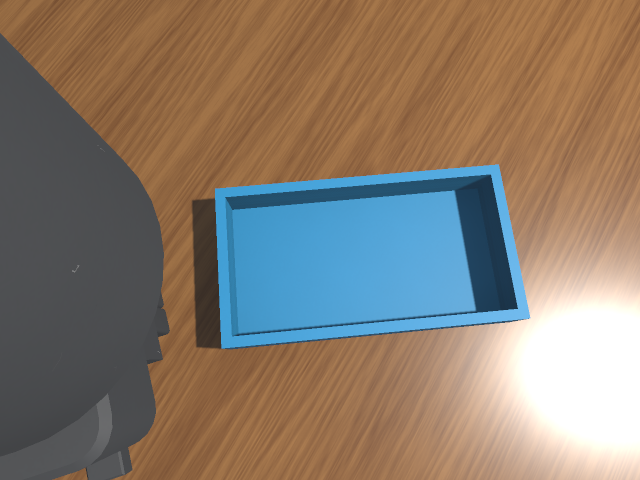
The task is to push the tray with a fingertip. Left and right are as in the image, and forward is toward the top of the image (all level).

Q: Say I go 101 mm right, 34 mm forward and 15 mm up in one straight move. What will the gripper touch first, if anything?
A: The tray
